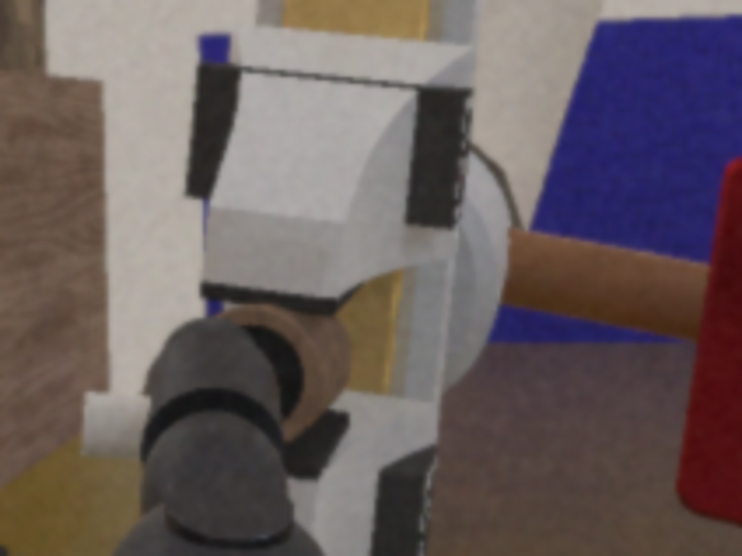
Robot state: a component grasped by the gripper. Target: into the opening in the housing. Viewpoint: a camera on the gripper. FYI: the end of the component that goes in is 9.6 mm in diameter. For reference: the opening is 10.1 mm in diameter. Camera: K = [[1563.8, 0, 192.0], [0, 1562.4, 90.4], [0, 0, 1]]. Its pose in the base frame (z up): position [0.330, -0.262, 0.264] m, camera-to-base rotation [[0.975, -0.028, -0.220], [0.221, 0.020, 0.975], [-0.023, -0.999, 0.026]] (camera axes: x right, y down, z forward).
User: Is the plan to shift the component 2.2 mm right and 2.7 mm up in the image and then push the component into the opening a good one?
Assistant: Not yet. That move goes the wrong way. Swing the component's back end 12° left and 20° up in the image, pivoting on its leading end. Shift the component 2.2 mm right and 2.7 mm down in the image. Then push it straight in.
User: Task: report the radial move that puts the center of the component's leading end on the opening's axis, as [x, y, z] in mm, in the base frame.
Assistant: [2.1, -0.1, -2.7]
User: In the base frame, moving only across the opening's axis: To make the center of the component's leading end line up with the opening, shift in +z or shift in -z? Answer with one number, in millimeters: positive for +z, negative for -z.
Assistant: -2.7
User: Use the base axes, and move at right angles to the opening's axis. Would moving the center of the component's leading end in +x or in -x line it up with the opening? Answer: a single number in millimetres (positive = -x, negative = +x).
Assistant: -2.1
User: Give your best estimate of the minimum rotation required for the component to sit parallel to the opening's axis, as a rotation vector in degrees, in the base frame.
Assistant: [-20, -1, -12]
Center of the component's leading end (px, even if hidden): (209, 360)
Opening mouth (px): (252, 377)
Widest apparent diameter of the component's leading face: 95 px
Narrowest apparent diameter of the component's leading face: 86 px
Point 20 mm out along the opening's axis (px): (210, 401)
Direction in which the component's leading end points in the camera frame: [0.00, -0.27, 0.96]
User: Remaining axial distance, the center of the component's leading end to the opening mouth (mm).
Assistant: Unclear from nearly end-on: roughly 8 to 26 mm. A look from the side would settle it.
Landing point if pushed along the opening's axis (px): (231, 351)
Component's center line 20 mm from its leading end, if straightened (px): (158, 383)
